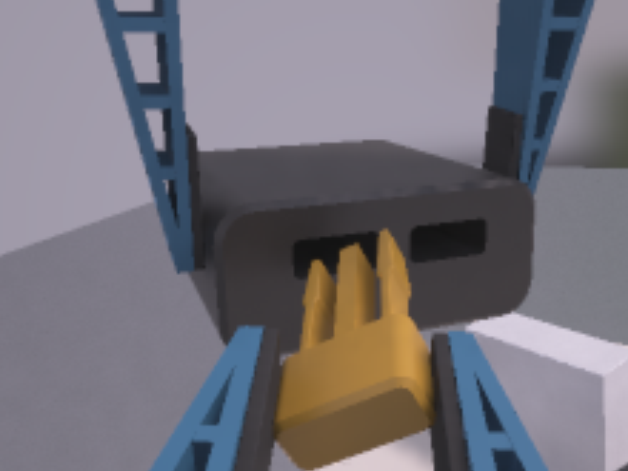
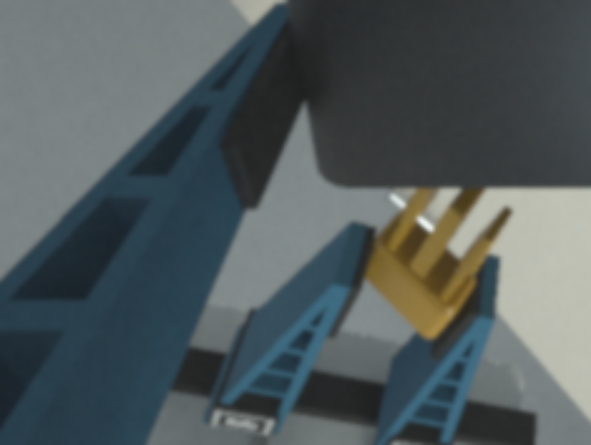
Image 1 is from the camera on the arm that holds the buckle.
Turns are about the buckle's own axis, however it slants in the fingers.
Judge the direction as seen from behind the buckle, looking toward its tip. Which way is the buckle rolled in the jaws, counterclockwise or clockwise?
counterclockwise
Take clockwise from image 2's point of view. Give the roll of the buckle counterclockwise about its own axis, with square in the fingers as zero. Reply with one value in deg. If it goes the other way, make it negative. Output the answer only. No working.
-29
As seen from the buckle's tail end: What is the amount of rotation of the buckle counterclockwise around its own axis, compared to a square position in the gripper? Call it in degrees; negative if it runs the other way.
29
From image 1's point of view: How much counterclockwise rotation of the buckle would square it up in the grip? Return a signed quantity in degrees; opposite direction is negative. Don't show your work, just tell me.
-29
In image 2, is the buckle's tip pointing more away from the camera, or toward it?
toward
